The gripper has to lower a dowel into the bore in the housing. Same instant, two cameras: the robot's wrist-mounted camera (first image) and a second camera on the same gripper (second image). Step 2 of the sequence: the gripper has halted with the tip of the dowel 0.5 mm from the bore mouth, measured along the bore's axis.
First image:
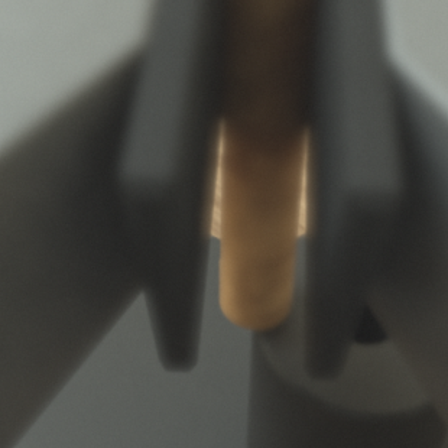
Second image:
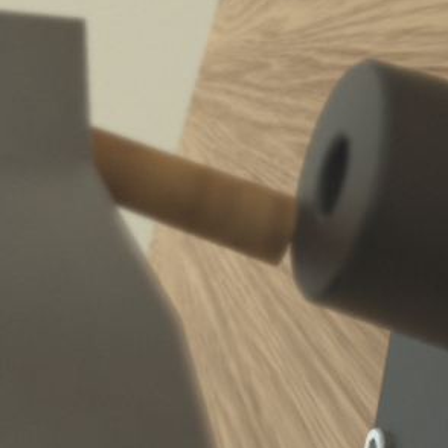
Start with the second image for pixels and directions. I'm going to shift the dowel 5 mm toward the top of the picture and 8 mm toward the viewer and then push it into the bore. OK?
Yes. It's already straight, so go ahead.
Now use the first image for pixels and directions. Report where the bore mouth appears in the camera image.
[362, 307]
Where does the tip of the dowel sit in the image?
[255, 298]
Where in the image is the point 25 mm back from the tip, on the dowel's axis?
[268, 57]
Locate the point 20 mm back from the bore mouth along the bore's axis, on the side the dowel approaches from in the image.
[394, 134]
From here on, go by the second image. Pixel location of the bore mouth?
[331, 175]
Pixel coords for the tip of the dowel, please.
[284, 231]
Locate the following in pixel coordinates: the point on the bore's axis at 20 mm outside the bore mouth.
[79, 97]
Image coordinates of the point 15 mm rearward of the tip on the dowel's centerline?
[114, 169]
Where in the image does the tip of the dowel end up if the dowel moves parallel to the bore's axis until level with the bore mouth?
[289, 233]
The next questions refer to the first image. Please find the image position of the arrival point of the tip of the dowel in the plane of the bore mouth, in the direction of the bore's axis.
[255, 301]
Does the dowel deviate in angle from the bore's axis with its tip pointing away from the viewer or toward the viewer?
toward
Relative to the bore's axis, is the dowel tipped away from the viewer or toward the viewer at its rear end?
away
